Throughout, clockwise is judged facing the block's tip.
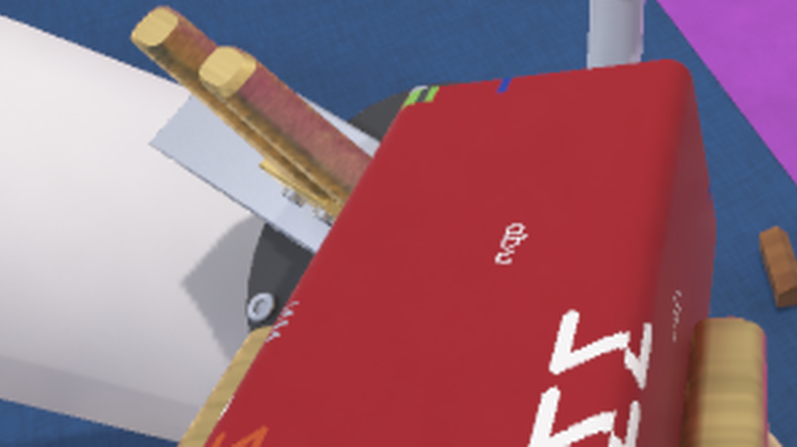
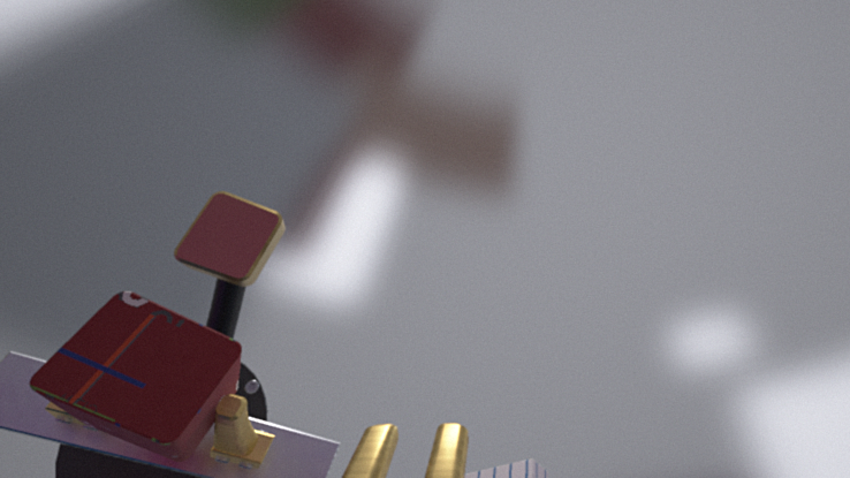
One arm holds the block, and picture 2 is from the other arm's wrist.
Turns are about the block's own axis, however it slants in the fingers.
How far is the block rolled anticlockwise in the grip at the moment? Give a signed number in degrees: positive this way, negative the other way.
-7
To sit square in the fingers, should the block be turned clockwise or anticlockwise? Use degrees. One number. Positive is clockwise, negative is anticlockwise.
-7
